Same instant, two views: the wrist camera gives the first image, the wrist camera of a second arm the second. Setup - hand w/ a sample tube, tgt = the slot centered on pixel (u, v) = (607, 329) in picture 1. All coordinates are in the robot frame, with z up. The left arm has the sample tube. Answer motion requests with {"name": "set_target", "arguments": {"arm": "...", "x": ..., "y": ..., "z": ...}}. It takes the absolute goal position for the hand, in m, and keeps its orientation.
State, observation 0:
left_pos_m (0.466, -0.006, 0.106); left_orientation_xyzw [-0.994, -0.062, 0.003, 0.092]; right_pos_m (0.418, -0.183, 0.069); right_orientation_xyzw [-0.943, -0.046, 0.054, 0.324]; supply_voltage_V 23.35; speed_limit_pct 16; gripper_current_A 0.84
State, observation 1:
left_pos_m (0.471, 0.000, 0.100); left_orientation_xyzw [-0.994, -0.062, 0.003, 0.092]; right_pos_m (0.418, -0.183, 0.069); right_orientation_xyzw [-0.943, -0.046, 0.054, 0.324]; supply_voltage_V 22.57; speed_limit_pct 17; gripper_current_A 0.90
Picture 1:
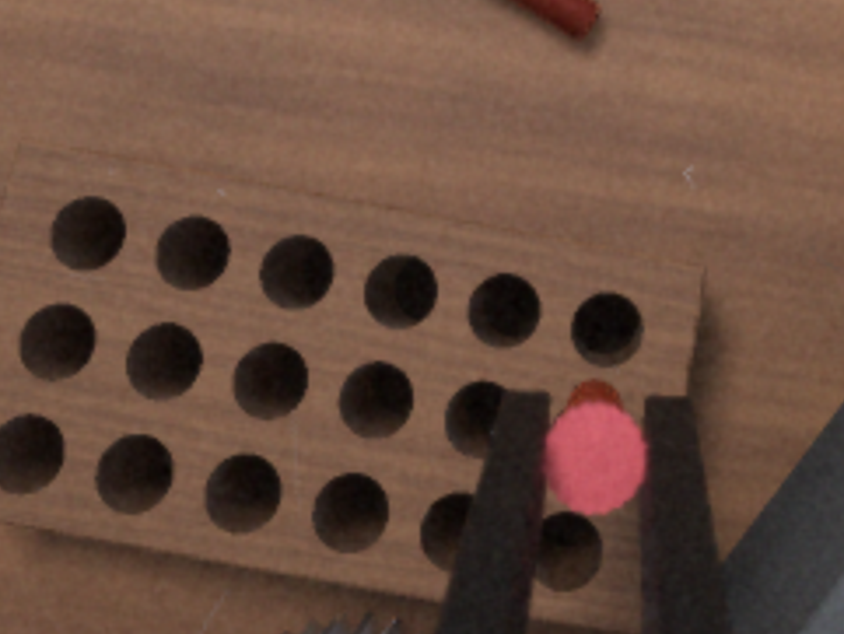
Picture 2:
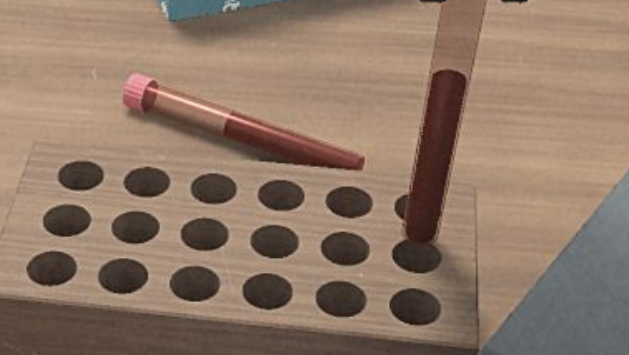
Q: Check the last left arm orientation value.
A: [-0.994, -0.062, 0.003, 0.092]
